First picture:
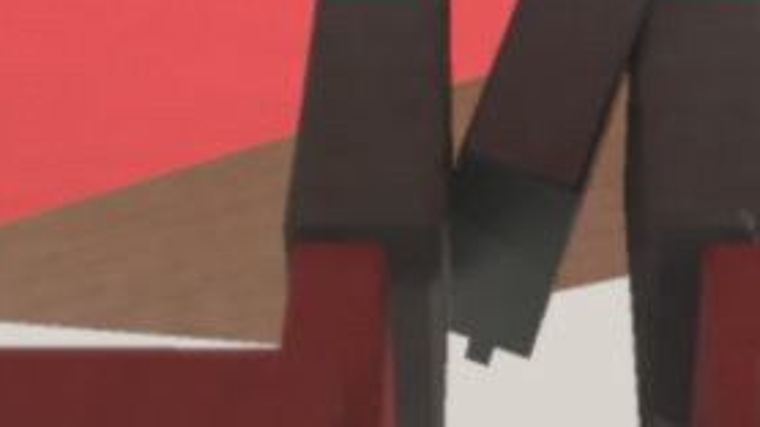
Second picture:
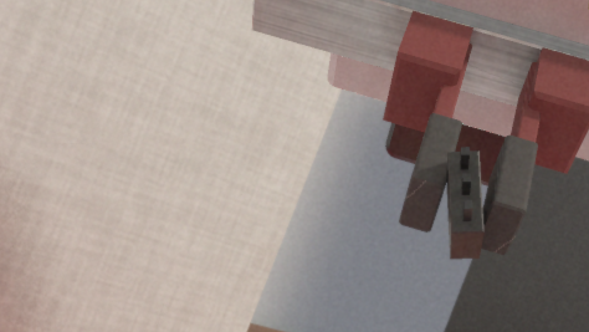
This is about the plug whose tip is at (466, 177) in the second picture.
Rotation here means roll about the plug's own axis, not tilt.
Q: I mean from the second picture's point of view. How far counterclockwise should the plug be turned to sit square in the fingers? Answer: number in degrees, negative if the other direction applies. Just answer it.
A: -17.7

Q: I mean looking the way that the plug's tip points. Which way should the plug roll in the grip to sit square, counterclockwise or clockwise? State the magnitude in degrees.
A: 17.7° counterclockwise

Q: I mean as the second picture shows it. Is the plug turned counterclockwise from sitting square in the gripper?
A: yes

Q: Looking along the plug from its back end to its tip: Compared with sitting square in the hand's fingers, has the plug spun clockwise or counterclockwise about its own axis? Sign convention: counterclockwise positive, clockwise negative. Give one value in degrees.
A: -17.7
